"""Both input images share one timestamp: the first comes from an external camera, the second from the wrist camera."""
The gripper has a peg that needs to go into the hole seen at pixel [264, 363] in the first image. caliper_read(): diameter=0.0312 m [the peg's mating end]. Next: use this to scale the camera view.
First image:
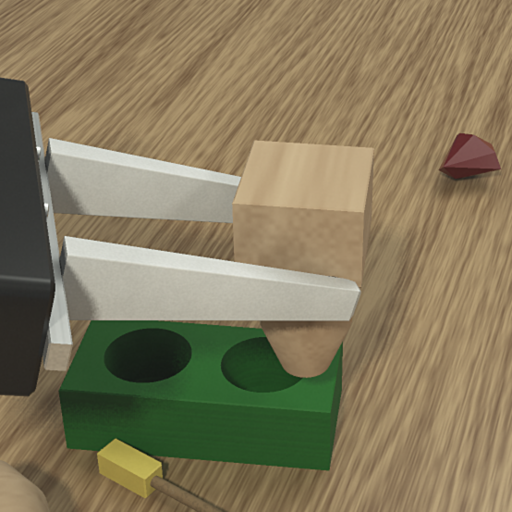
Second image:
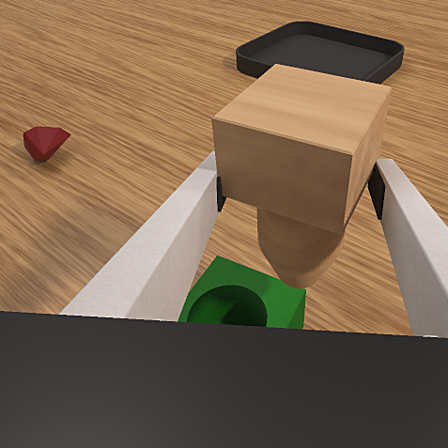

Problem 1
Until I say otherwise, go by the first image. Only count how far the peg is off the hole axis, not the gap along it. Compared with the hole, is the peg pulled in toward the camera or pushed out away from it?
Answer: Pulled in

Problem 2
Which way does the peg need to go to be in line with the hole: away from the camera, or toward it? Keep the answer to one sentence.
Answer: It needs to go away from the camera.

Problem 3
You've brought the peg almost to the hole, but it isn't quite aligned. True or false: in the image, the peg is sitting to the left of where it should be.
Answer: False

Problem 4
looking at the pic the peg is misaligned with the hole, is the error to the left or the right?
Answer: to the right
